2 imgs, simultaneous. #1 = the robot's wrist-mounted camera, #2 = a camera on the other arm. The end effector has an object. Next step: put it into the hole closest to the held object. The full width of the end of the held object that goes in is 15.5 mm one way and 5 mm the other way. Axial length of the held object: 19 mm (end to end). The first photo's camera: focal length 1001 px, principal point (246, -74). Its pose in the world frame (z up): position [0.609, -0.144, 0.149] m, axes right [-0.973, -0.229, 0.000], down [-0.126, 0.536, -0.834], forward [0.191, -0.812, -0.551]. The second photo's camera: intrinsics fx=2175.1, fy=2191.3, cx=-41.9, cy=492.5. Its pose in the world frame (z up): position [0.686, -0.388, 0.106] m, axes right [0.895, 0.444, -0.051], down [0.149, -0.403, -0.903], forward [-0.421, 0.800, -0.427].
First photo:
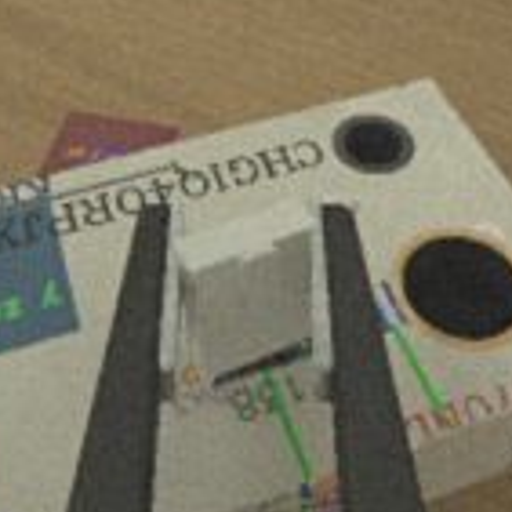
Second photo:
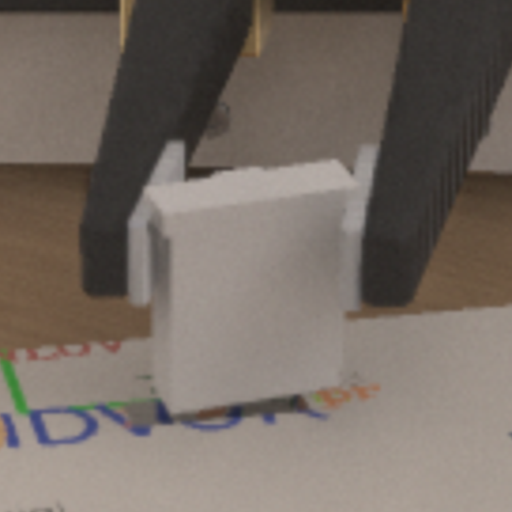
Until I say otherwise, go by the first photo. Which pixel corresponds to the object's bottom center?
(250, 345)
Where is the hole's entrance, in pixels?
(270, 348)
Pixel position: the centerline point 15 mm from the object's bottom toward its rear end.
(247, 259)
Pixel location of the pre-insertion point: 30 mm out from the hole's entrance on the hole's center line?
(273, 190)
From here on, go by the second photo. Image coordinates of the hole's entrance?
(215, 407)
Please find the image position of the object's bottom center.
(246, 389)
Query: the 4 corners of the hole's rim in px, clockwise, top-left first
(121, 403), (296, 387), (312, 410), (132, 427)
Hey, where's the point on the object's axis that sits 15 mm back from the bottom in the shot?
(250, 233)
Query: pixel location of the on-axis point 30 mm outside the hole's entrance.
(215, 68)
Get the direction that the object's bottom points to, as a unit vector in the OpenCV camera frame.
[0.05, 0.84, 0.54]
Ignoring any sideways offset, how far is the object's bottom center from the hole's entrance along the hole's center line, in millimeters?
1.5 mm
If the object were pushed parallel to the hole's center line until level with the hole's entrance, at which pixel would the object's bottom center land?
(246, 405)
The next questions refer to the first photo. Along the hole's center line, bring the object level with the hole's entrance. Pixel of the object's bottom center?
(250, 352)
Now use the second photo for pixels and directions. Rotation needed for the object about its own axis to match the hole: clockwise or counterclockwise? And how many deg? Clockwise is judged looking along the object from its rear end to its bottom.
Clockwise, 6 degrees
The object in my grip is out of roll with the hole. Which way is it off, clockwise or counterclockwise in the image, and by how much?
Counterclockwise, by 6°.
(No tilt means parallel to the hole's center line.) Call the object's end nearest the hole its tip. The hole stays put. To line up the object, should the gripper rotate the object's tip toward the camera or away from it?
Rotate the tip 7° toward the camera.
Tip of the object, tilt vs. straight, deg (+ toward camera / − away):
-7°
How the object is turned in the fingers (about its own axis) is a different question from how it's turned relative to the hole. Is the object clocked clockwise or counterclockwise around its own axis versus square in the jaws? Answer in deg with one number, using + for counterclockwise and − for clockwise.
26
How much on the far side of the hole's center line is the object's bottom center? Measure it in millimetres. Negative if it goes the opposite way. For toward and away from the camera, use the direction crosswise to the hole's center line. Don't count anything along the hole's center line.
0.4
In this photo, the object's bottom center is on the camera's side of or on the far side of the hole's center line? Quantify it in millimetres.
Far side, 0.4 mm
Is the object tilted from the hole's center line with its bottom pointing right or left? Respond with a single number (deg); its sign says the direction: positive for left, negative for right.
1
